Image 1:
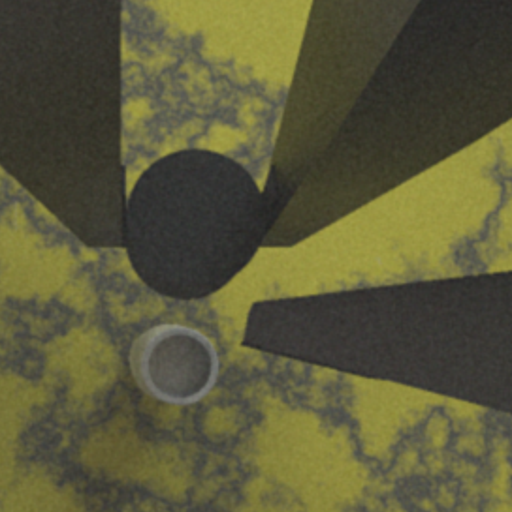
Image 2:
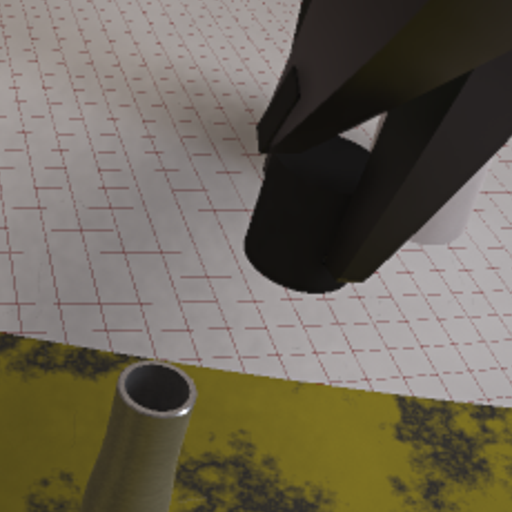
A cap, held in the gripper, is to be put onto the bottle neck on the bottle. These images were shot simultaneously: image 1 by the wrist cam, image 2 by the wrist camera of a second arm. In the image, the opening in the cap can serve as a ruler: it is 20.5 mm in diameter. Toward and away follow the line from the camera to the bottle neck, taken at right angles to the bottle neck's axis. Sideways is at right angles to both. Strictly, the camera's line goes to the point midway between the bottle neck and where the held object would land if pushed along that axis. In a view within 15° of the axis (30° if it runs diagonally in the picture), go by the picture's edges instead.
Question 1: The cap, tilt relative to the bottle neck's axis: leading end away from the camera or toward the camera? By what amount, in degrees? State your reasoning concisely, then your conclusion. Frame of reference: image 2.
If it were straight, the cap would be seen about 56° from end-on
It's seen about 57° from end-on
Its rear end leans 57 - 56 = 1° away from the camera, so its leading end points toward the camera
=> Toward, 1°

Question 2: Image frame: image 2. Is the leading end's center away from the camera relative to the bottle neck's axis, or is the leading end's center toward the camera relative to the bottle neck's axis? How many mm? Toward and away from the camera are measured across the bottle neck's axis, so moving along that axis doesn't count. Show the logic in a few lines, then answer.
Leading end at (297, 258), bottle neck at (157, 387)
Gap along the axis ≈ 34.5 mm
Pushed straight on, it lands at (259, 372)
Its miss has a component of 42.5 px away from the camera
Scale that way ≈ 2.91 px/mm
Offset = 42.5 / 2.91 = 14.6 mm
=> Away, 14.6 mm

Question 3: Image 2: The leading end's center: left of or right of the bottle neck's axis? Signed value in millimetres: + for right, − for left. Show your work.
Leading end at (297, 258), bottle neck at (157, 387)
Gap along the axis ≈ 34.5 mm
Pushed straight on, it lands at (259, 372)
Its miss has a component of 93.5 px right
Scale that way ≈ 4.27 px/mm
Offset = 93.5 / 4.27 = 21.9 mm
=> 21.9
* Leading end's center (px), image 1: (185, 239)
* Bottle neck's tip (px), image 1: (180, 366)
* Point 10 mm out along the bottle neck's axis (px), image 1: (183, 367)
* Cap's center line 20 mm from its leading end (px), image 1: (193, 221)
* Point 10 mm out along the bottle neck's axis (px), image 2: (165, 355)
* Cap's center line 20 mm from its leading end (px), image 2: (325, 181)
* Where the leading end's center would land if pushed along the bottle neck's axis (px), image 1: (175, 257)
